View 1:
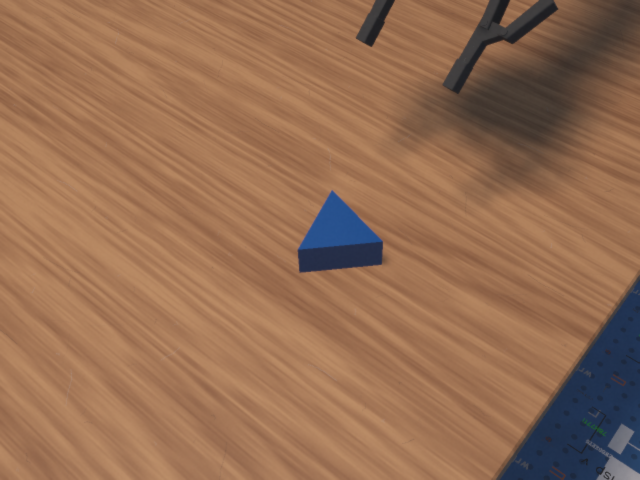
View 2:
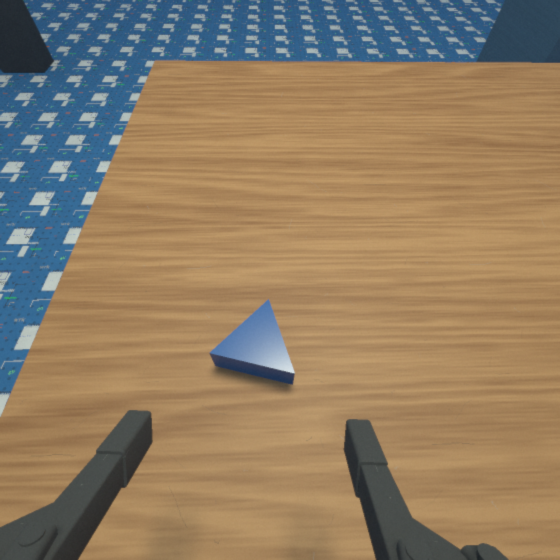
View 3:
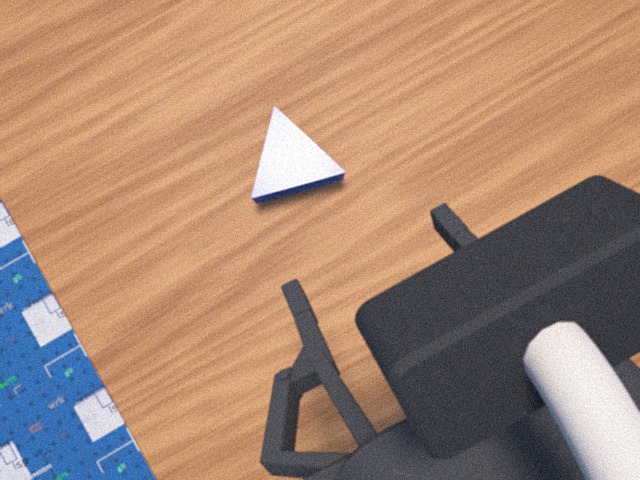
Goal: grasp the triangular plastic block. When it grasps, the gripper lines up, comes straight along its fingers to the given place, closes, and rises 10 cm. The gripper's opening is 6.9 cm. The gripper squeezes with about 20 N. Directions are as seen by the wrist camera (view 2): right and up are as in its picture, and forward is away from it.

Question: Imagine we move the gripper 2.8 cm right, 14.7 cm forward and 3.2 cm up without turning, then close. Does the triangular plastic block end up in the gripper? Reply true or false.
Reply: false
